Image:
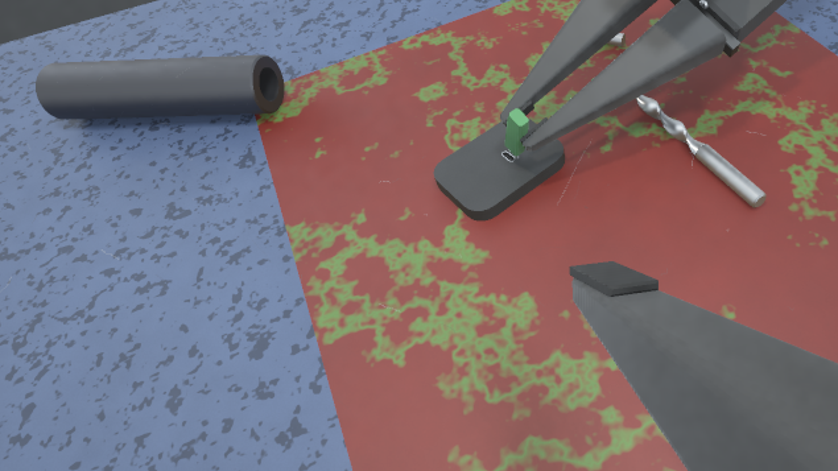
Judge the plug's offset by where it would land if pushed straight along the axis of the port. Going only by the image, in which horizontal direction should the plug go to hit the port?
Leftward

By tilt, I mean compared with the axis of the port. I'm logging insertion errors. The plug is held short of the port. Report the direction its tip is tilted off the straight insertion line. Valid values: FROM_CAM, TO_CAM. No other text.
FROM_CAM

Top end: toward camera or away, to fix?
away

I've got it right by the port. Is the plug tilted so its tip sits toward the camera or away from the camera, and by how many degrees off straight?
Tip away from the camera, 19.4°

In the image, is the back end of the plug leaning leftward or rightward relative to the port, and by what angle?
Rightward, 9.1°

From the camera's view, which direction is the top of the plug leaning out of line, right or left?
Right
